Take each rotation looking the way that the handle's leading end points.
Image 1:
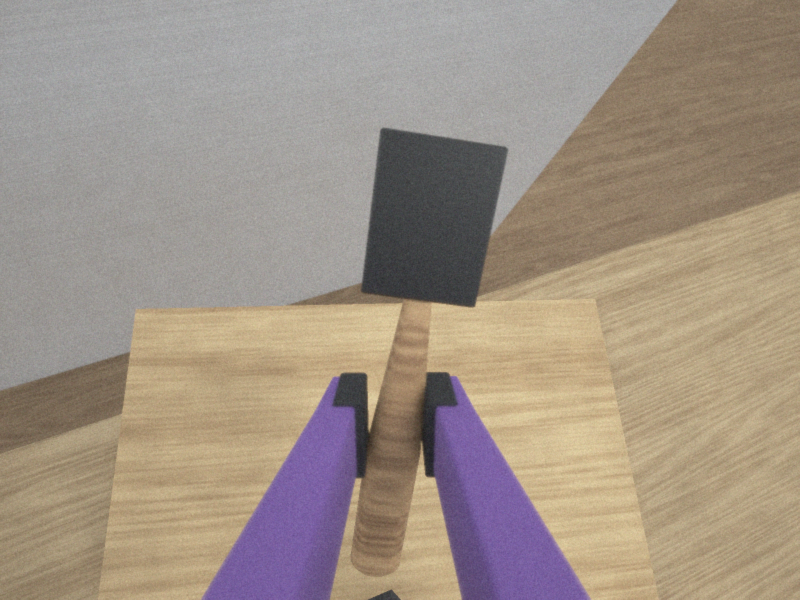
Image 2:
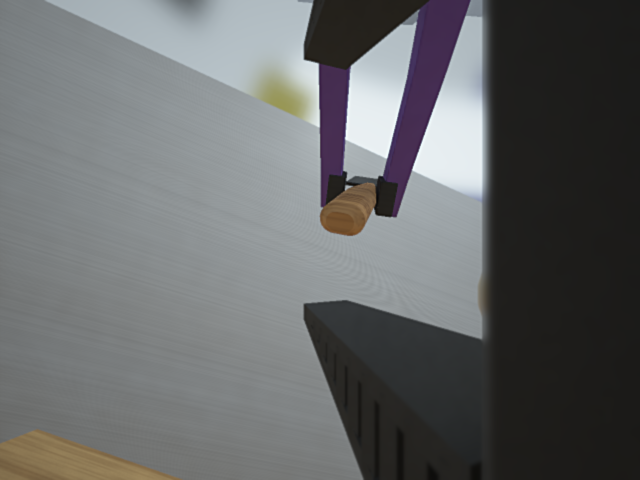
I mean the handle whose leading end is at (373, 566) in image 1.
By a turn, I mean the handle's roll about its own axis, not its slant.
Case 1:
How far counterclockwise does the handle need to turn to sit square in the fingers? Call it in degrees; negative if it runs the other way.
0
